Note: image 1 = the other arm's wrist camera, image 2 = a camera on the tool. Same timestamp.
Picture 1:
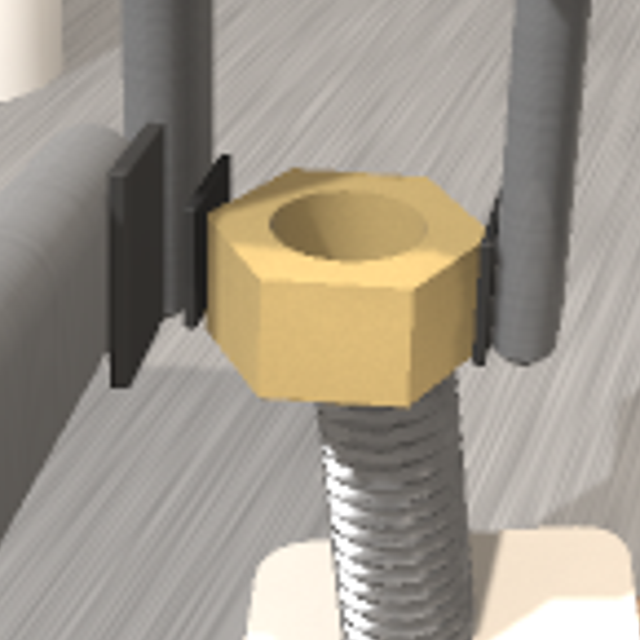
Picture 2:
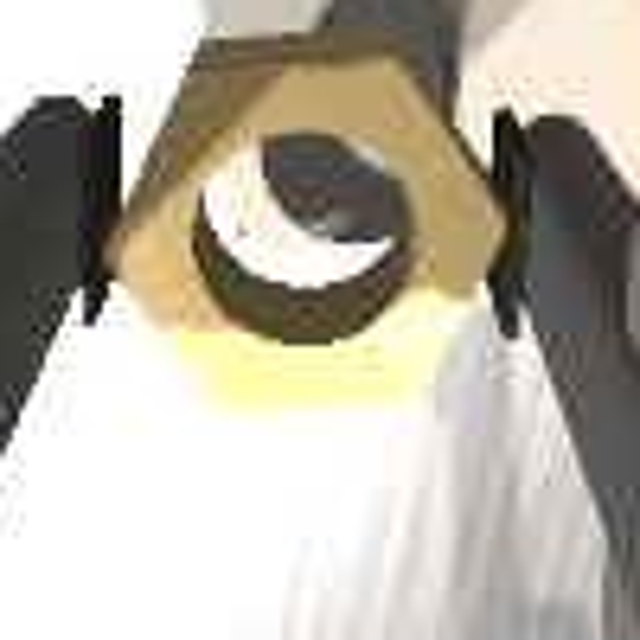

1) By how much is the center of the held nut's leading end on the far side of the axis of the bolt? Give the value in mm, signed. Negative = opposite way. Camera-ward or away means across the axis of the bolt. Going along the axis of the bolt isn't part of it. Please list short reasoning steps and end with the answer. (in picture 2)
Picture 2: leading end at [307, 189], bolt at [352, 156]
Picture 1: leading end at [345, 339], bolt at [382, 342]
Let g be the gap along the axis, d the offset away from picture 2's camera, and s the offset to the right in picture 2
s ≈ -3.2 mm
In picture 2 it looks 4.5 mm out along the axis: 0.31 g + 0.95 d + 0.03 s = 4.5
In picture 1 it looks 0.9 mm out along the axis: 0.85 g - 0.46 d - 0.27 s = 0.9
Solving: g = 2.3 mm, d = 4.1 mm
So: 4.1
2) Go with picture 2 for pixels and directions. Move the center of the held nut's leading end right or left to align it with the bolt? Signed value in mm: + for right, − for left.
3.2
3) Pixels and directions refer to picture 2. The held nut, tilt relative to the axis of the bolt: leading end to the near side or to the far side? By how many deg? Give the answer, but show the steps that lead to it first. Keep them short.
If it were straight, the held nut would be seen about 20° from end-on
It's seen about 16° from end-on
Its rear end leans 20 - 16 = 4° to the near side, so its leading end points to the far side
So: 4° to the far side
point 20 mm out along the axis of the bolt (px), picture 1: [370, 211]
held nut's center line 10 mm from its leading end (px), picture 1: [347, 273]
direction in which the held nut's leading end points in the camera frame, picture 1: [-0.07, 0.91, 0.41]
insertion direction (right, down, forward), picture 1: [0.04, 0.89, 0.45]
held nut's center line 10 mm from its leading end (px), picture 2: [306, 218]
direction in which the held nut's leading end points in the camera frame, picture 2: [-0.04, -0.23, 0.97]
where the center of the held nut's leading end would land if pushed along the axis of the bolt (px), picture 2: [309, 182]
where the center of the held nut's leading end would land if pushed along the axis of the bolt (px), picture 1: [346, 353]
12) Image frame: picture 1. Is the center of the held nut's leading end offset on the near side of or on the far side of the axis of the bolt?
near side
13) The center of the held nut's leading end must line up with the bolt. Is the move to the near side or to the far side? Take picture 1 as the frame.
far side
